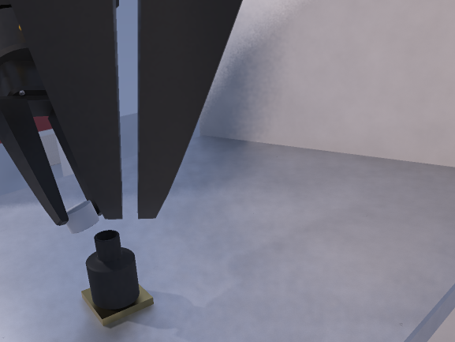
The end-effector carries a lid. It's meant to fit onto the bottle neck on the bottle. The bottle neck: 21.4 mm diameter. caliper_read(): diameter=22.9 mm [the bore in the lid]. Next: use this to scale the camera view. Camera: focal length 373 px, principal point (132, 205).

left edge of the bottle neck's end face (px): (94, 237)
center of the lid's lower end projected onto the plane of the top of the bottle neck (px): (86, 235)
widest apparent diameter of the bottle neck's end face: 25 px
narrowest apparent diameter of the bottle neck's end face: 11 px
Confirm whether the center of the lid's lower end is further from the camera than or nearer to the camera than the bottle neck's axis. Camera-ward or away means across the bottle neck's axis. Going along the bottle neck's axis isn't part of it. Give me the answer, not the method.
further
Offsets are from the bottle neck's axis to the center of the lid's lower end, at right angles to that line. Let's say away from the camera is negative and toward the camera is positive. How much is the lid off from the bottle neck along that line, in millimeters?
-7 mm
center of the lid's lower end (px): (85, 225)
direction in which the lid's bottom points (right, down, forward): [0.41, 0.88, 0.24]
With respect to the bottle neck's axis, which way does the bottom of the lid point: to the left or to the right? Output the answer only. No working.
right
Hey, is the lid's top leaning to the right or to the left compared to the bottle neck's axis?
left
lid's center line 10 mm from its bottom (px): (79, 215)
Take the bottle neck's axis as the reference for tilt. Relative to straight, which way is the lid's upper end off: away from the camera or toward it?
Its upper end is off away from the camera.
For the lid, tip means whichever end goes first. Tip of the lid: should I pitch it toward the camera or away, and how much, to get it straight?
Away, 9°
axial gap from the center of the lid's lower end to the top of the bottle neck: 9 mm
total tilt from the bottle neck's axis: 19°
